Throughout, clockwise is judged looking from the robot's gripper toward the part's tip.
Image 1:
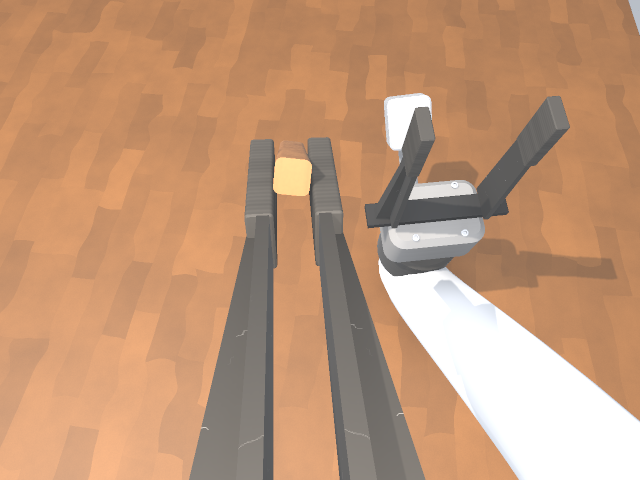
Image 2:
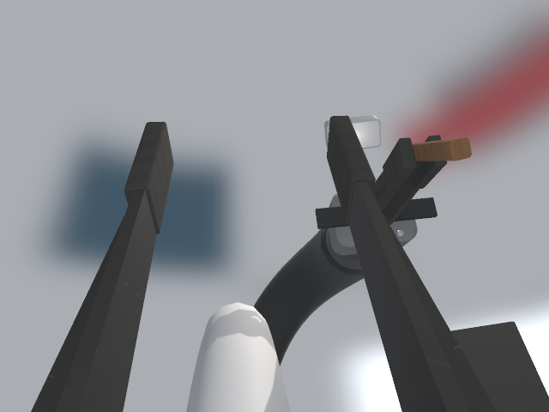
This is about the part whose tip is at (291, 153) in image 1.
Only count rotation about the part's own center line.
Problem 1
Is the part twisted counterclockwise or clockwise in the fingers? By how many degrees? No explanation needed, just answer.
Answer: 8° clockwise

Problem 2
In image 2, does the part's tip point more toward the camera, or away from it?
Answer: Toward

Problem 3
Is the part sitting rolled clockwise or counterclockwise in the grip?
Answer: Clockwise
